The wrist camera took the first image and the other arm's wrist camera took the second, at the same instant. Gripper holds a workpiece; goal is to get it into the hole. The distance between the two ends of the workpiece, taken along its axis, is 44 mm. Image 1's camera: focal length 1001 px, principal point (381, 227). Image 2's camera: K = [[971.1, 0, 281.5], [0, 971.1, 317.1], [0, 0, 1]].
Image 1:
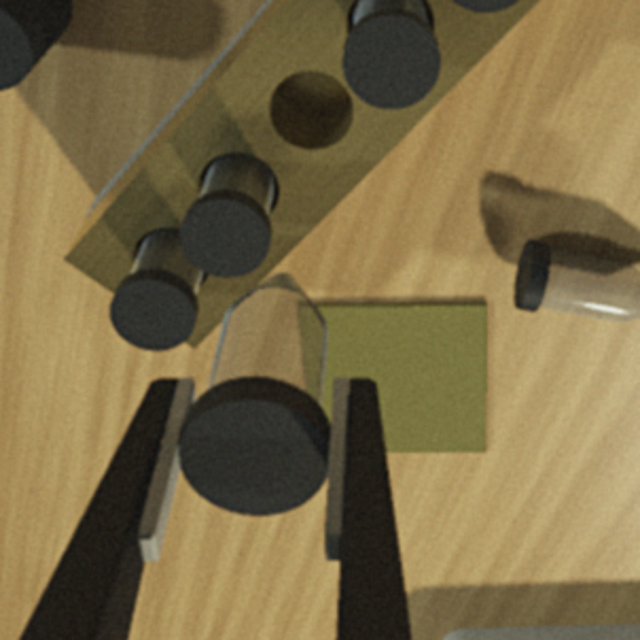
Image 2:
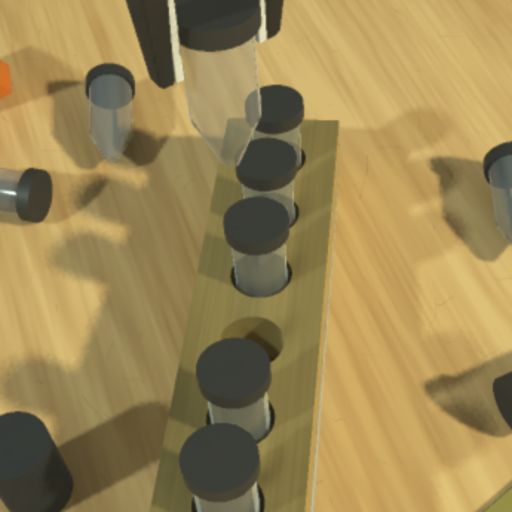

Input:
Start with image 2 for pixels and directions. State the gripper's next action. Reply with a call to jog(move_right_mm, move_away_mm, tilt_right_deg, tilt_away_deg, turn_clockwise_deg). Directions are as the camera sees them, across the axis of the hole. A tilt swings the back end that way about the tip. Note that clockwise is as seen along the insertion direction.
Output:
jog(-0.2, 1.1, 0, 0, 0)
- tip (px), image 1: (283, 282)
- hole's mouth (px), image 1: (311, 111)
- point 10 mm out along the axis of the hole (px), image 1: (308, 128)
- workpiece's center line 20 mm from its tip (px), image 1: (272, 351)
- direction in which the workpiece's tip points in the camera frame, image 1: [0.00, -0.48, 0.88]
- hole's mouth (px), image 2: (251, 342)
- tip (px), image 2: (231, 161)
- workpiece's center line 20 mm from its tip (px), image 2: (223, 96)
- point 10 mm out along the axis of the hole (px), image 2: (249, 321)
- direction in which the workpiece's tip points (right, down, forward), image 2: [0.05, 0.63, 0.77]
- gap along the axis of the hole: 74.0 mm
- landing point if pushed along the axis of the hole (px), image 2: (252, 344)
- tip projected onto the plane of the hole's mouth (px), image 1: (310, 115)
